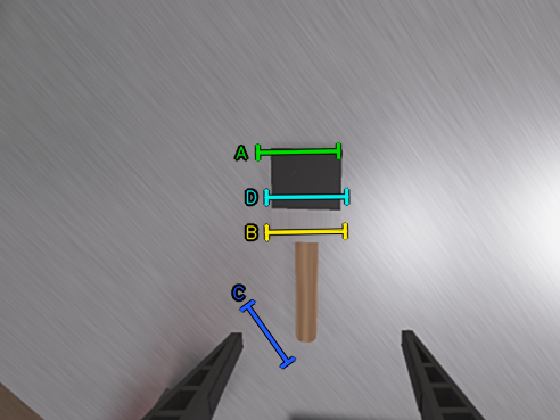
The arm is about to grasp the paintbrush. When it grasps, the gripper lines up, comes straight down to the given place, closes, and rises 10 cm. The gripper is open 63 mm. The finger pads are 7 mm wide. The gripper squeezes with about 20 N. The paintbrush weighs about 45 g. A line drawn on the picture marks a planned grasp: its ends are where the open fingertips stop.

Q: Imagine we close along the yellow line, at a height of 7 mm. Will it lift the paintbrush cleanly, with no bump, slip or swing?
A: Yes
